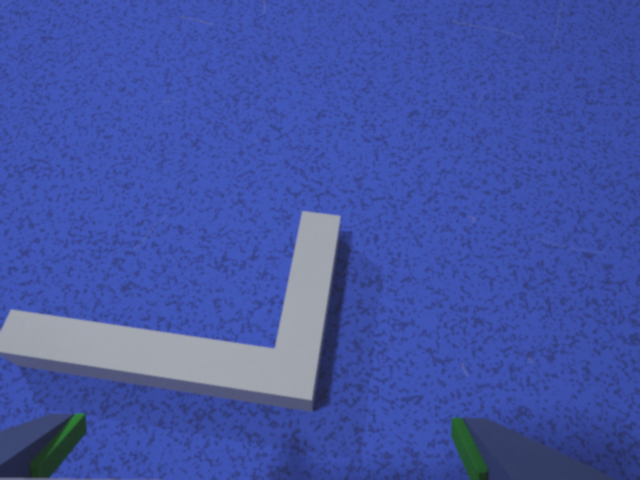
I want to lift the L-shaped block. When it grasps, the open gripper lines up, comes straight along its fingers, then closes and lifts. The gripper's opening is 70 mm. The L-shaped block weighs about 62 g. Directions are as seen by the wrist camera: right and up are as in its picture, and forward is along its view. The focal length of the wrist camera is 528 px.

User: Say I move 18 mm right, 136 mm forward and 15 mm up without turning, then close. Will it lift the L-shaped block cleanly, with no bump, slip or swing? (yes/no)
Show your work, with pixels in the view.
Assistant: Open fingertips: (259, 283) and (414, 285)
Their height above the table: 6 mm
Way in: clear.
The fingers overlap it by 21 mm from their tips.
Width at the pads: 20 mm
Once gripped, the pads press on it head-on.
Weight: about 62 g
Center of mass: (214, 334)
The pads can hold that.
Answer: yes

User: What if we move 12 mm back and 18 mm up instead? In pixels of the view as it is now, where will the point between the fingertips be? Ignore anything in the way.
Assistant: (262, 341)
